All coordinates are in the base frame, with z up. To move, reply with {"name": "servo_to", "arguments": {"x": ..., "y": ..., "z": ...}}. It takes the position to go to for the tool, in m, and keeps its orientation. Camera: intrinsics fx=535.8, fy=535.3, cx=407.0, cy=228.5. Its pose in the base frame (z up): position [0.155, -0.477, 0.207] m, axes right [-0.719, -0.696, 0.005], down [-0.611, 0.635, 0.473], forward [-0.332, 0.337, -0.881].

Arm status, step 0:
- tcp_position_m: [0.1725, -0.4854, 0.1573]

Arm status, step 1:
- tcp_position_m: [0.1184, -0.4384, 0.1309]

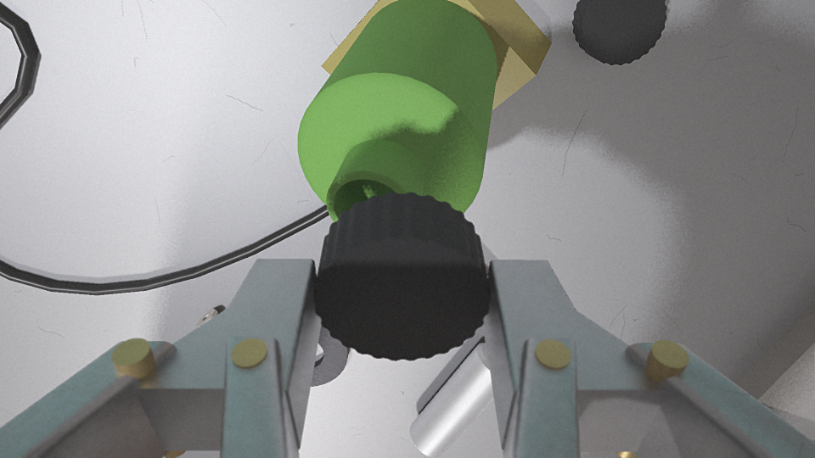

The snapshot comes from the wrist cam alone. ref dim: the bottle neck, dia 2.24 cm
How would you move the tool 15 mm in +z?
{"name": "servo_to", "arguments": {"x": 0.1184, "y": -0.4384, "z": 0.1459}}

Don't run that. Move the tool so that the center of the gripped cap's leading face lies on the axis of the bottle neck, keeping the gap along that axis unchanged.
{"name": "servo_to", "arguments": {"x": 0.1190, "y": -0.4190, "z": 0.1254}}
